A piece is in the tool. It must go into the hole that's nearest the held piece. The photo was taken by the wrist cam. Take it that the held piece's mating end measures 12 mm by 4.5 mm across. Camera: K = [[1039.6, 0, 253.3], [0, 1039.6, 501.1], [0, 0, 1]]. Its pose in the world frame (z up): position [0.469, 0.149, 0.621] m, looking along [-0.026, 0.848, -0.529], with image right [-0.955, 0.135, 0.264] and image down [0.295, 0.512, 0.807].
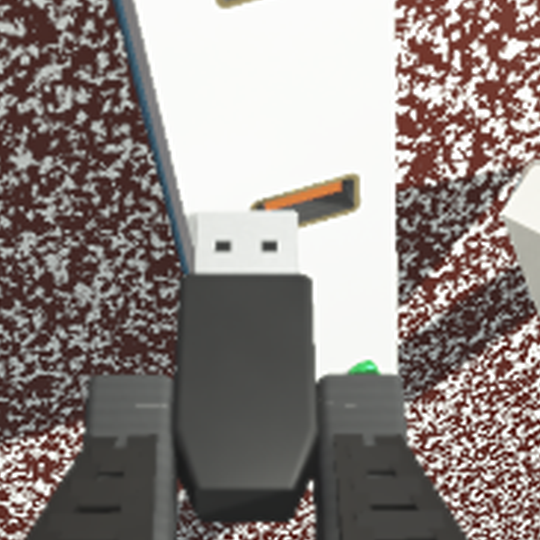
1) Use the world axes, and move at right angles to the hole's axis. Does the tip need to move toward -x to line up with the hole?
yes

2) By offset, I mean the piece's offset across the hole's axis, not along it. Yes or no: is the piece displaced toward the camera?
Yes

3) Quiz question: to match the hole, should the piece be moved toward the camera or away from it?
Away from it

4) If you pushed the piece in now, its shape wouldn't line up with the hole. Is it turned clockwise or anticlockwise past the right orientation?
It's turned clockwise past it.

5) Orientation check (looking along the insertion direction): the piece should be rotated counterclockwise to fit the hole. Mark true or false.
True

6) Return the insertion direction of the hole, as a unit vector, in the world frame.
[0.00, 0.00, -1.00]

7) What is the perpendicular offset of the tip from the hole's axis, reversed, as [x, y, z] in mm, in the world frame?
[-7.8, 1.8, 0.0]

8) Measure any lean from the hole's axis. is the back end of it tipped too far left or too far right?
left

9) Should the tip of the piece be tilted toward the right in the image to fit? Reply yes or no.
no

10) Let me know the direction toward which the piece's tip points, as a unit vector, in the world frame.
[-0.27, -0.03, -0.96]

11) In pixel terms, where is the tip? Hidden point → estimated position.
(246,223)

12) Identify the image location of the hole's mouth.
(306,206)

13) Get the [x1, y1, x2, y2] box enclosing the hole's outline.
[255, 177, 355, 235]

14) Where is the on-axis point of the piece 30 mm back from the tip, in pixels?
(245,435)

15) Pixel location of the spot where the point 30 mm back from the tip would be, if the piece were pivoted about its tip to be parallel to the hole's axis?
(321,416)

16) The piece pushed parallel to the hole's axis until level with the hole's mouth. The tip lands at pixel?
(242,214)
